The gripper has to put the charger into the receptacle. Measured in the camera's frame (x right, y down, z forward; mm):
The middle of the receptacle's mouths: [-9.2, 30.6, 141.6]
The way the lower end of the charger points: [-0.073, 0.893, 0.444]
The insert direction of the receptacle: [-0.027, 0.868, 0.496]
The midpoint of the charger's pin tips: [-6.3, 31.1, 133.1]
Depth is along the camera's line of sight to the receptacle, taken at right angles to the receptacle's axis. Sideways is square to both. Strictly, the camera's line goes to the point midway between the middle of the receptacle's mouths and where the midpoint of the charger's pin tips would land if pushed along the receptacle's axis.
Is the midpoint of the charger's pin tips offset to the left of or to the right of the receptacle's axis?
right

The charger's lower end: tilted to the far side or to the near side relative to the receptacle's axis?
near side

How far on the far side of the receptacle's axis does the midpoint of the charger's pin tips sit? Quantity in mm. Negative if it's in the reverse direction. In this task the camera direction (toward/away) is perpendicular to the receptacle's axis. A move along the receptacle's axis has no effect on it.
-7.7

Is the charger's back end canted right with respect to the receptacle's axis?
yes
